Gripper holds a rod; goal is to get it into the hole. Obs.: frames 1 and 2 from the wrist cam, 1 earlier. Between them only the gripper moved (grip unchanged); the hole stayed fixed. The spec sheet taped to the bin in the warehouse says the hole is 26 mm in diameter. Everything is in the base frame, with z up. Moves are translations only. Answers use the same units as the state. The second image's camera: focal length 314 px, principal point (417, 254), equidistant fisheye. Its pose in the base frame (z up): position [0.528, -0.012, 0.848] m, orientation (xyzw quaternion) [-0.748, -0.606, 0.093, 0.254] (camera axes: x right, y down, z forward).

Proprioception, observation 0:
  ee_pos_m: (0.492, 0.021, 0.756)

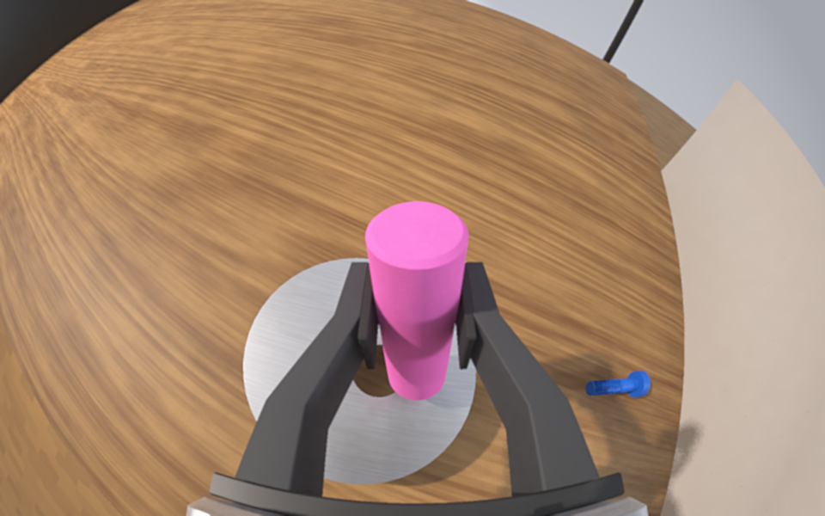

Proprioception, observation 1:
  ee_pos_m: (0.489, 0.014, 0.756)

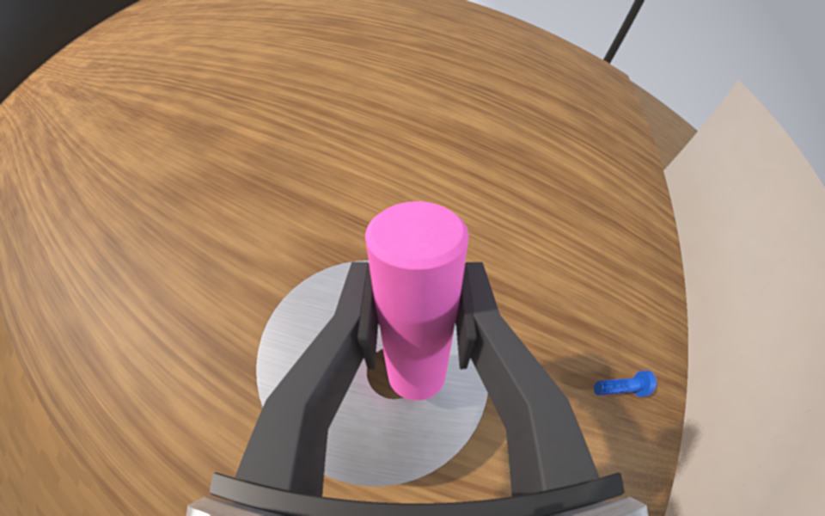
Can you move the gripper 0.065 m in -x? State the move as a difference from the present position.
(-0.065, 0.000, 0.000)
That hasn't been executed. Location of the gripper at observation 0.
(0.492, 0.021, 0.756)
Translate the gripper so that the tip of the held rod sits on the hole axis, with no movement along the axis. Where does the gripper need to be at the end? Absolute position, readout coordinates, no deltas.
(0.484, 0.006, 0.756)
